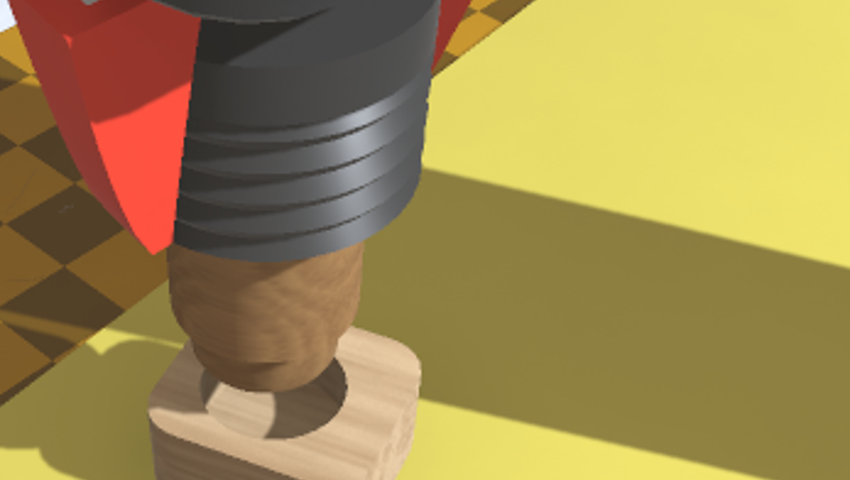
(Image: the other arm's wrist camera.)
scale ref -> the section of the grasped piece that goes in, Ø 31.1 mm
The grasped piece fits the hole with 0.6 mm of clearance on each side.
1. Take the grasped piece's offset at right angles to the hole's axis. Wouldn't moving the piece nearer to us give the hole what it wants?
Yes
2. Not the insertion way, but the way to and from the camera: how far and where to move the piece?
1.7 mm closer to the camera
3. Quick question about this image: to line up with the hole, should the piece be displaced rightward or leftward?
It should be displaced rightward.
